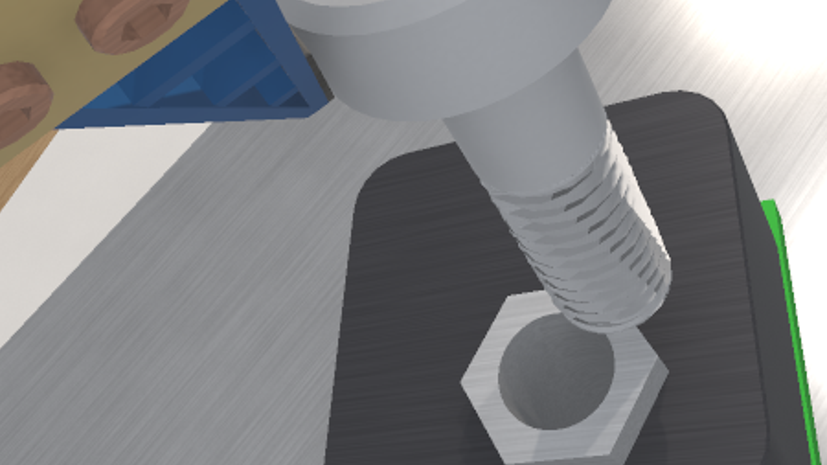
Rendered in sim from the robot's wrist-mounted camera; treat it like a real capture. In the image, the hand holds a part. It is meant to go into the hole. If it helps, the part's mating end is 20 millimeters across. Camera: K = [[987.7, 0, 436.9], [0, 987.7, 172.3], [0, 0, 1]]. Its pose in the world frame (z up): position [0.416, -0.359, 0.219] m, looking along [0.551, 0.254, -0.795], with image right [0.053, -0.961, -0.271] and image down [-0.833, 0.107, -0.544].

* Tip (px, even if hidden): (612, 282)
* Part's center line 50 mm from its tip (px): (505, 76)
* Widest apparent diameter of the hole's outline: 124 px
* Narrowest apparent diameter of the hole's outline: 109 px
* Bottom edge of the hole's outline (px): (559, 429)
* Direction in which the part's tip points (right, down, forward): [0.40, 0.60, 0.70]
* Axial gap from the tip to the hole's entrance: 0.0086 m
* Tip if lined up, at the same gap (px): (536, 350)
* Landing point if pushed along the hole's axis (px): (628, 304)
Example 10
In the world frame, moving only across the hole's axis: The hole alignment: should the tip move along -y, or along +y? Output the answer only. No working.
+y
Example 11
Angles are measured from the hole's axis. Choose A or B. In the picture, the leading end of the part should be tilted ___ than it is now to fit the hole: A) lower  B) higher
B
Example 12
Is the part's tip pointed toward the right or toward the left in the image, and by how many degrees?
Toward the left, 3°
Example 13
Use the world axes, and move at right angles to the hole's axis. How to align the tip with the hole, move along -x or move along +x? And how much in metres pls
-x, 0.0098 m
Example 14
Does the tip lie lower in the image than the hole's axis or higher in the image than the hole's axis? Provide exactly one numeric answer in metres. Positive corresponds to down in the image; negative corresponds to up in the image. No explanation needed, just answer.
-0.0090
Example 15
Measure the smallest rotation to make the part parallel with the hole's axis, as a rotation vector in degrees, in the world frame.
[-2, -5, 1]
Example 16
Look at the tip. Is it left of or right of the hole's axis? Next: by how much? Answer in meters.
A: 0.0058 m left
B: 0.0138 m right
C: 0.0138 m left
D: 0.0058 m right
B
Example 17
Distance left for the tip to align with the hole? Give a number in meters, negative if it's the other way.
0.0138
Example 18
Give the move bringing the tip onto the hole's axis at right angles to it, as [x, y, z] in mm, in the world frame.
[-9.8, 13.0, -2.4]
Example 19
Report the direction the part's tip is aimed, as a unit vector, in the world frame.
[-0.09, -0.14, -0.99]
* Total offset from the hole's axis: 0.0165 m
